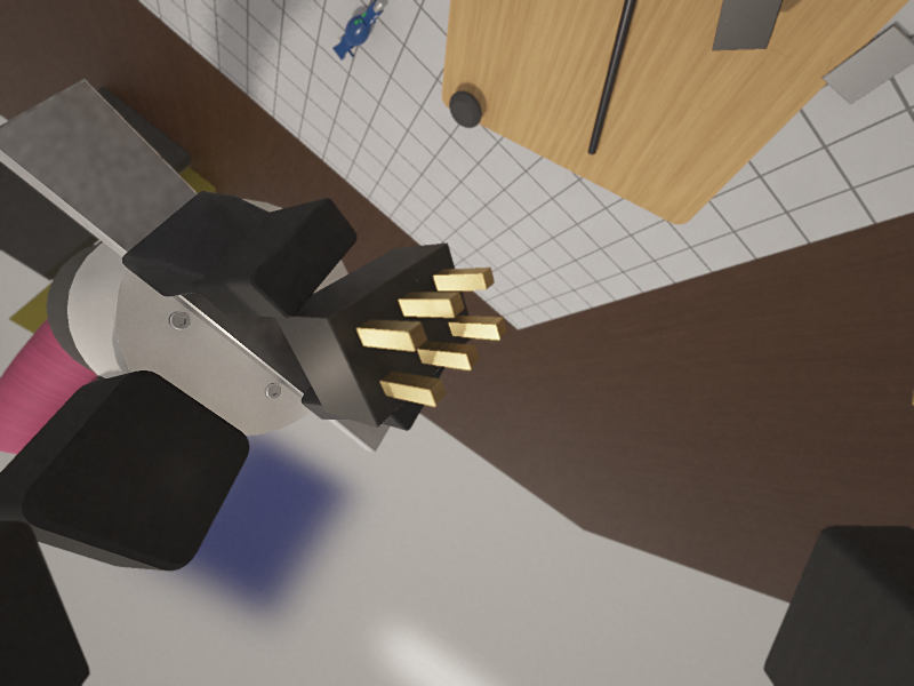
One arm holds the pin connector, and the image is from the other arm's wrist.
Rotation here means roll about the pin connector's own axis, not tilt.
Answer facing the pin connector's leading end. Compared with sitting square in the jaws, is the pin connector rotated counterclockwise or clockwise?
Clockwise
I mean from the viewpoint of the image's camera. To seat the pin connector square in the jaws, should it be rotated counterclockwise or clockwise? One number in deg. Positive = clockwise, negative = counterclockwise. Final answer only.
-20
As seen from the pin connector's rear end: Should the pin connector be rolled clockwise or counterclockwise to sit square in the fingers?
Clockwise
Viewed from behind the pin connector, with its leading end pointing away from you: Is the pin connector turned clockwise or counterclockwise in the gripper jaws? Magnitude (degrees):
Counterclockwise, 20°
